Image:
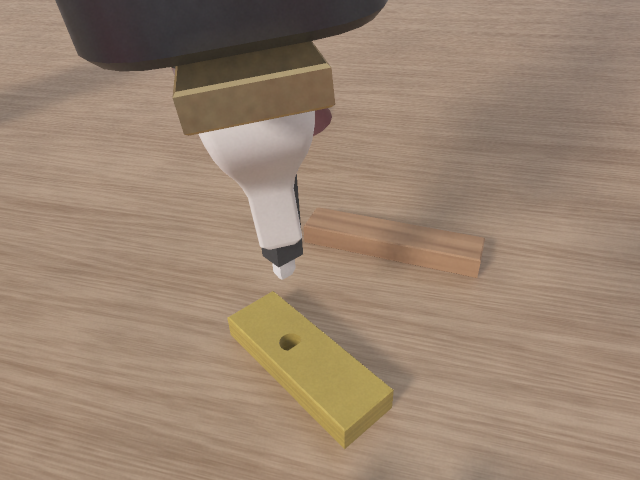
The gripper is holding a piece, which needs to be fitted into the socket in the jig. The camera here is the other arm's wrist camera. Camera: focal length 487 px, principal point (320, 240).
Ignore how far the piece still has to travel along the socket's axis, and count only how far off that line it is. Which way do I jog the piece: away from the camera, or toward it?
toward
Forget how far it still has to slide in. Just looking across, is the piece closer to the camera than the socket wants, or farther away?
farther away
